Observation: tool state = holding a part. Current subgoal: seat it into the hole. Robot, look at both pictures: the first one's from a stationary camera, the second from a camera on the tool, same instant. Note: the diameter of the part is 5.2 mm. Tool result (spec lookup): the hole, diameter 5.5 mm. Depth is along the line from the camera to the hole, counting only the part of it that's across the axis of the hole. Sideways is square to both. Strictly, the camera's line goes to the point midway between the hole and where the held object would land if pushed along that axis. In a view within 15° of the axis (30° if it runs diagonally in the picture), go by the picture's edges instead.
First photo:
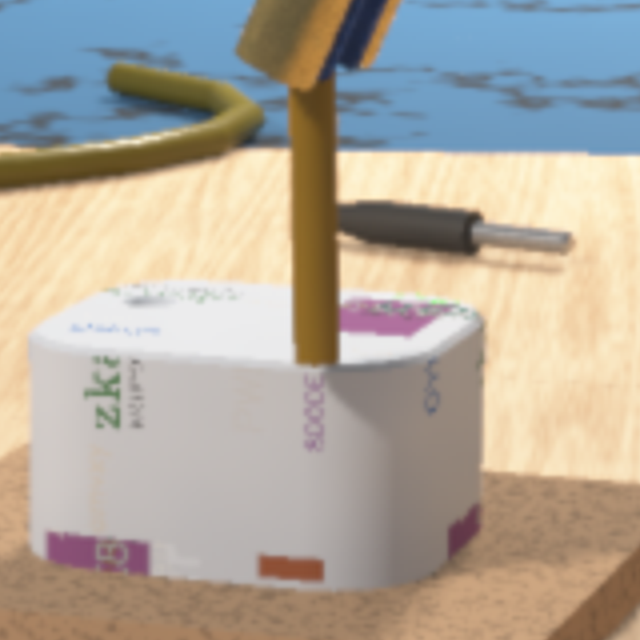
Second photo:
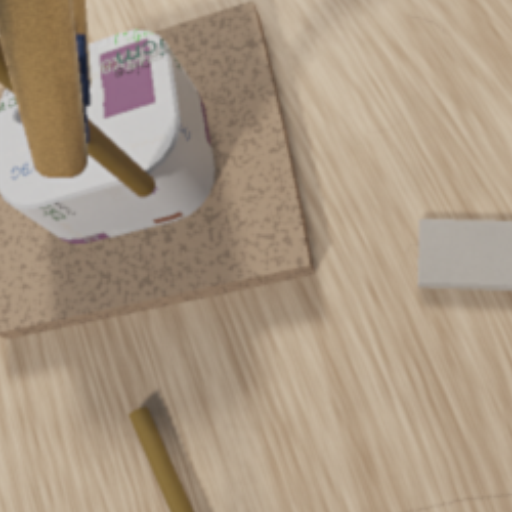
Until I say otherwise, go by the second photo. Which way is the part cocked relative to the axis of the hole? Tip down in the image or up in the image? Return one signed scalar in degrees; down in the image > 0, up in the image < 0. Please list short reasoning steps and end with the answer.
Tip at (144, 186)
50 mm back along its center line: (13, 73)
If it were straight, that would be at (16, 59)
The difference has a component of 12.5 px down in the image
At about 6.51 px/mm, that's 12.5 / 6.51 = 1.9 mm
Its tail end leans asin(1.9 / 50) = 2° that way, so its tip points up in the image
Answer: -2

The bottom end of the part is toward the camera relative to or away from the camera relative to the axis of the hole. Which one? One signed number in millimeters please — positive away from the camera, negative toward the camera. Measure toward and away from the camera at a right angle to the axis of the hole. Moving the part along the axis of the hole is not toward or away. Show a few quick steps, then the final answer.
The second photo: tip at (144, 186), hole at (23, 113)
The first photo: tip at (317, 360), hole at (150, 301)
Let g be the gap along the axis, d the offset away from the second photo's camera, and s the offset downward in the second photo
s ≈ -6.8 mm
In the second photo it looks -29.2 mm out along the axis: 0.71 g + 0.7 d + 0.02 s = -29.2
In the first photo it looks -6.5 mm out along the axis: 0.98 g + 0.19 d - 0.05 s = -6.5
Solving: g = 1.3 mm, d = -42.9 mm
Answer: -42.9
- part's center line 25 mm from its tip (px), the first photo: (313, 135)
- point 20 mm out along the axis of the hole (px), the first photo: (149, 133)
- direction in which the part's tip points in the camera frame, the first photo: [0.04, 0.95, 0.31]
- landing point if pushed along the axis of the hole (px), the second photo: (146, 188)
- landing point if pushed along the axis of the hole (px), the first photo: (317, 371)

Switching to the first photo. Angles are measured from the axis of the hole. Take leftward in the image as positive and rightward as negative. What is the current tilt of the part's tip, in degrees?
-2°

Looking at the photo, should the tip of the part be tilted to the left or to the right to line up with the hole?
To the left.
